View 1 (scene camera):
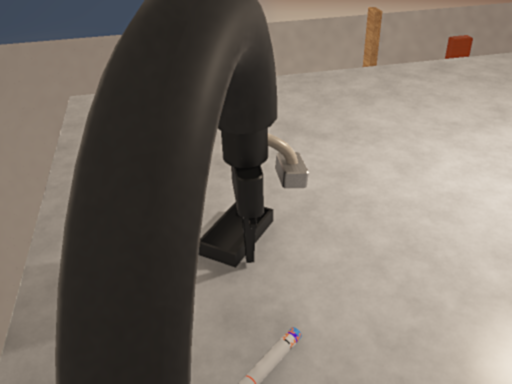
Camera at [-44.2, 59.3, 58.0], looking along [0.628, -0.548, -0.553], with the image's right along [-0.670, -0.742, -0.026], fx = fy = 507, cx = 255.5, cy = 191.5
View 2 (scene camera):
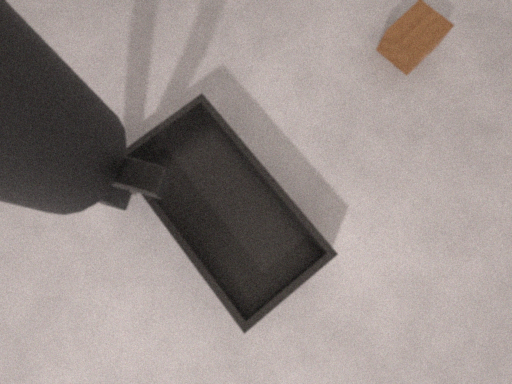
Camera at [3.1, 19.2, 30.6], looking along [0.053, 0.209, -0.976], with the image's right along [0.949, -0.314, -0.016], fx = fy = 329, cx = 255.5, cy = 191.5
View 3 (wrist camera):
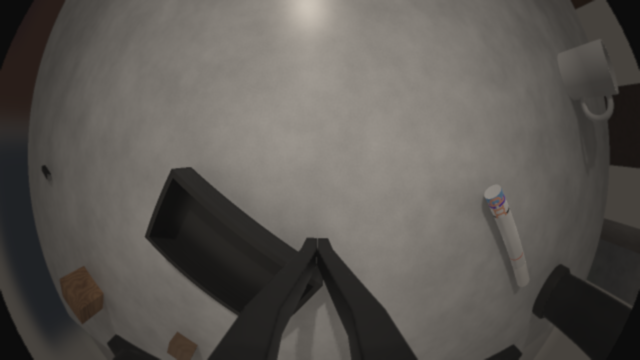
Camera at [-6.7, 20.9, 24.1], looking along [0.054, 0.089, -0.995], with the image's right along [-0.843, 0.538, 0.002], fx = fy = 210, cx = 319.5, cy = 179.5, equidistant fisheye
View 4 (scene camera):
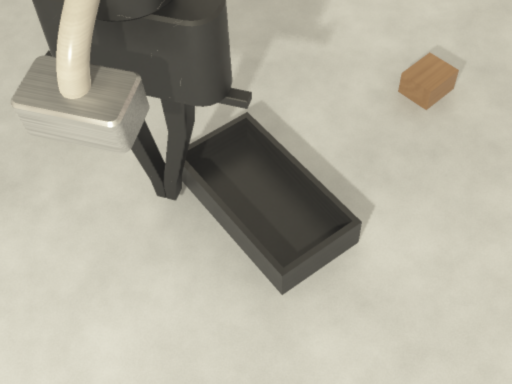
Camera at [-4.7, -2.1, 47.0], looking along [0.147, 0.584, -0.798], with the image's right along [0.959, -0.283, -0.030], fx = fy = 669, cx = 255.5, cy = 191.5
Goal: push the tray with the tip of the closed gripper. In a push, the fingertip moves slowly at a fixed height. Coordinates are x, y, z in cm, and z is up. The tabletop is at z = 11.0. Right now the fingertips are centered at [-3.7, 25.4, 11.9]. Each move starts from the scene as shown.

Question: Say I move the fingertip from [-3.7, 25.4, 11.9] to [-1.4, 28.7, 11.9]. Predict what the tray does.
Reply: It slides, and turns clockwise by about 20° (seen from above).

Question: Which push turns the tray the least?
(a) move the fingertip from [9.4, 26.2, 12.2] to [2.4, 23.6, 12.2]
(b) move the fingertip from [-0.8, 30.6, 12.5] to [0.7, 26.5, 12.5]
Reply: (b)

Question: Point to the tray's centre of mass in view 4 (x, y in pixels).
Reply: [263, 200]

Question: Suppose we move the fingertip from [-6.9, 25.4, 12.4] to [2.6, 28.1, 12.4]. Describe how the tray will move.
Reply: It slides, and turns clockwise by about 45° (seen from above).

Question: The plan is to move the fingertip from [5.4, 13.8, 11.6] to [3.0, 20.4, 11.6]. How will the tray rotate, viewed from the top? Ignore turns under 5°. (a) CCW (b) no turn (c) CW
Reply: b

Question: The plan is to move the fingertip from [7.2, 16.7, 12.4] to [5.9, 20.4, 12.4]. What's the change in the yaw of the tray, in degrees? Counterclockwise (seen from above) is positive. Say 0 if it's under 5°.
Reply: 12

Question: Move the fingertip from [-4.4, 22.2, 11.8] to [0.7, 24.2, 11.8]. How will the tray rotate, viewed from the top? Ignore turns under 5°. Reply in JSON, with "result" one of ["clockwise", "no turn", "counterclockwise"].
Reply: {"result": "clockwise"}

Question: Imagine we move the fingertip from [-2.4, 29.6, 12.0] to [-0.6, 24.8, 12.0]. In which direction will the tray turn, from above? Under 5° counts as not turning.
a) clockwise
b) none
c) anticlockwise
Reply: c

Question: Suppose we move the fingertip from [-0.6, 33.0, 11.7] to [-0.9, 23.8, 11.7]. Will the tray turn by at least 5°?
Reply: Yes

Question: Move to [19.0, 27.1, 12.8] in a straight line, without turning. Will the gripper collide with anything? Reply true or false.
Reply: true

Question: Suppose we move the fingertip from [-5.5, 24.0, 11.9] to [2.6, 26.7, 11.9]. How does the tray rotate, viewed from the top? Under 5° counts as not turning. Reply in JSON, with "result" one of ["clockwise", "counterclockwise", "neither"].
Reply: {"result": "clockwise"}

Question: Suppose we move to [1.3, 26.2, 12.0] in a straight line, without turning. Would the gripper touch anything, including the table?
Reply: Yes

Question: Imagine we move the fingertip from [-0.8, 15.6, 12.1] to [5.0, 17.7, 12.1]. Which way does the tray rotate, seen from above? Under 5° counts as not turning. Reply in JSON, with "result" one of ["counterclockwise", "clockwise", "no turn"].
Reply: {"result": "counterclockwise"}

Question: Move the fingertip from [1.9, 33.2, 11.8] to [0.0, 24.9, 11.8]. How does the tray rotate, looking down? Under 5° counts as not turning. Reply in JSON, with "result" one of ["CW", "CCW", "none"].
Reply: {"result": "CCW"}

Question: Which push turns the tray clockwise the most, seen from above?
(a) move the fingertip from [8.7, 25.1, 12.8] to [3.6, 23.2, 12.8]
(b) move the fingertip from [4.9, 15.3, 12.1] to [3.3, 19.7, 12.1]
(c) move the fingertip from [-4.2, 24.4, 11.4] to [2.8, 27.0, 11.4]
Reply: (c)
